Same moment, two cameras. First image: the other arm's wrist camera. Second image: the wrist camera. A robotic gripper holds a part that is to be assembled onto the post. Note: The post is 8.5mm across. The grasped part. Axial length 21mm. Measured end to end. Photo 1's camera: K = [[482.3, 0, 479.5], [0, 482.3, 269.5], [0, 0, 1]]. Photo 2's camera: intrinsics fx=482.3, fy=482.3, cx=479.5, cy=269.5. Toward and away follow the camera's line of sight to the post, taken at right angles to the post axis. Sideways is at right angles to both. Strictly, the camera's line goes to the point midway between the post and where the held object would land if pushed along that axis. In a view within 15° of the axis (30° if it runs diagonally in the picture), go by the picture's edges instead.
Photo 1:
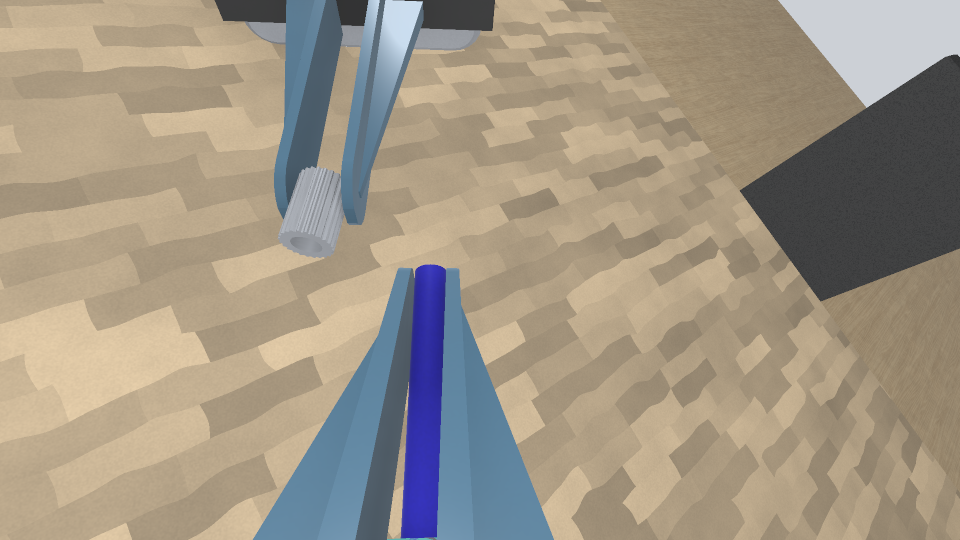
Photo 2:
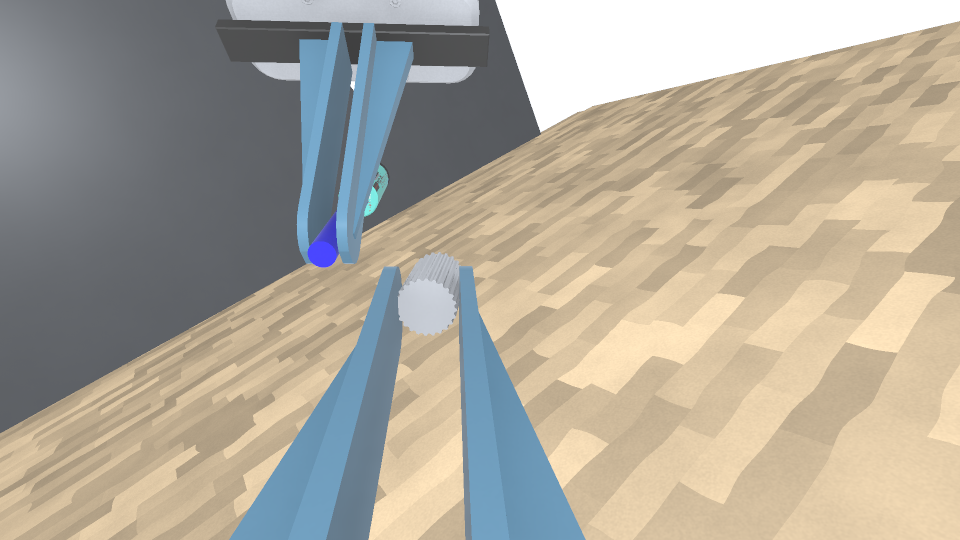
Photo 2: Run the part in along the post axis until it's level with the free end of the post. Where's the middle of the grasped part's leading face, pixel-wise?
(439, 263)
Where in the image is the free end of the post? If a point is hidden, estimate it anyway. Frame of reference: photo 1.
(430, 272)
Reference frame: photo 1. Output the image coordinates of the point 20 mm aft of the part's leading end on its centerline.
(324, 186)
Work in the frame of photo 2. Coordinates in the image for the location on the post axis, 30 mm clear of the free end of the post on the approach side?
(291, 300)
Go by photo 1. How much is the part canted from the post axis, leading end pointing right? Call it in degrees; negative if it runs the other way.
-6
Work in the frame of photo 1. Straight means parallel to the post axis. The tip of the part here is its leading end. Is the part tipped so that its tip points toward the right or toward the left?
Its tip points toward the left.
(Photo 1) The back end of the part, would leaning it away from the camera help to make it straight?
Yes
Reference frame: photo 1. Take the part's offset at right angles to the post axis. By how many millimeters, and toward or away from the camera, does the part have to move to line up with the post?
10 mm toward the camera.
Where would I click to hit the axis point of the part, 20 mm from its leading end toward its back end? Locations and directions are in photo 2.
(426, 305)
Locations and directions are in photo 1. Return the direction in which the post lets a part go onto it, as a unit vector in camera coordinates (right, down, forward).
[0.02, 0.86, -0.51]
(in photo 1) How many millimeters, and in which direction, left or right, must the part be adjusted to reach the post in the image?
34 mm, right
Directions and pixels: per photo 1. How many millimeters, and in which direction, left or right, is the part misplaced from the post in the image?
34 mm, left
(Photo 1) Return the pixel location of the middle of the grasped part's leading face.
(306, 245)
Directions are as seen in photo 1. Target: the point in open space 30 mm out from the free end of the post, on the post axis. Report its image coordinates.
(433, 185)
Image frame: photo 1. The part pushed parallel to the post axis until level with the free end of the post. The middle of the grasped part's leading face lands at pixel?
(300, 277)
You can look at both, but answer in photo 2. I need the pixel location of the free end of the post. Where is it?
(322, 254)
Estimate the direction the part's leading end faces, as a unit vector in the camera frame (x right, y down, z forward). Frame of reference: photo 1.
[-0.11, 0.89, -0.45]
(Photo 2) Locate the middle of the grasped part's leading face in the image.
(438, 277)
